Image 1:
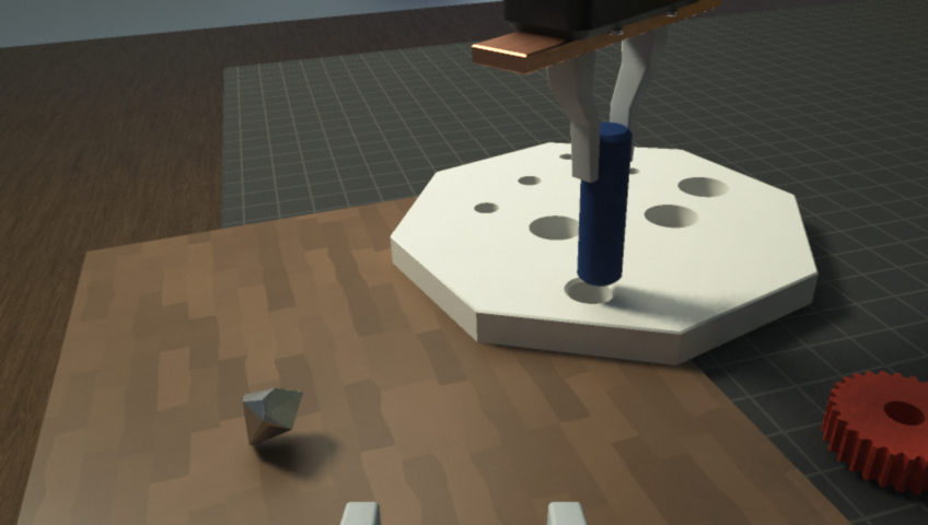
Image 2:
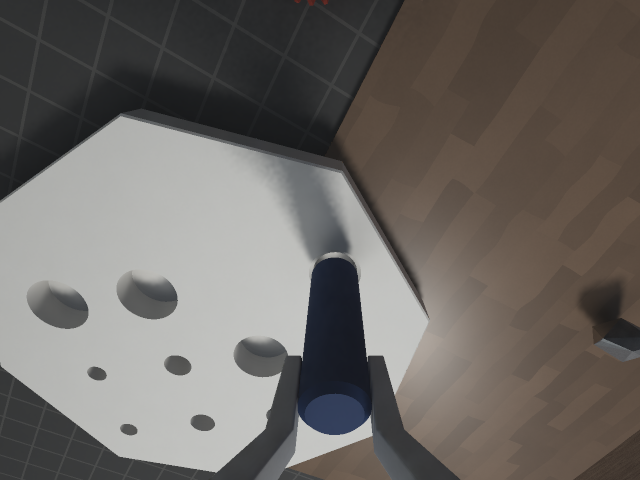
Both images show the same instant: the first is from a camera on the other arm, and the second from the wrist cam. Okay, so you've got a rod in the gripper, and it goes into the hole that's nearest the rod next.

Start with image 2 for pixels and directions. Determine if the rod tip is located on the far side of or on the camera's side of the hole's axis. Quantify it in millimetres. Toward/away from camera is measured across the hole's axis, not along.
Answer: Camera's side, 4 mm
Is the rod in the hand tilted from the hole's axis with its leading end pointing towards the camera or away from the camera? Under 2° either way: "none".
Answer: none
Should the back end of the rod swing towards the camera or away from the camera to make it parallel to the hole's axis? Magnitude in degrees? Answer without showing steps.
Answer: 0°
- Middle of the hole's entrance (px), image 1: [590, 289]
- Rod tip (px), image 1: [599, 277]
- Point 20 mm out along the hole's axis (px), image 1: [592, 249]
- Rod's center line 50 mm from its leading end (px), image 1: [605, 167]
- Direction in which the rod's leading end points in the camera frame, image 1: [0.04, 0.87, 0.50]
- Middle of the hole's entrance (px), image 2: [335, 273]
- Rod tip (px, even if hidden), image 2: [334, 275]
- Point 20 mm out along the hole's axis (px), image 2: [334, 300]
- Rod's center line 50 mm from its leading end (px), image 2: [334, 366]
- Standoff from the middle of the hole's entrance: 8 mm
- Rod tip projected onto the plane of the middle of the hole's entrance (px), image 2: [334, 265]
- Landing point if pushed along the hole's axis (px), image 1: [598, 292]
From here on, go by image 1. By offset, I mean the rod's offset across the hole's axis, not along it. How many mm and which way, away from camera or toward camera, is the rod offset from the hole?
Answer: 2 mm toward the camera.
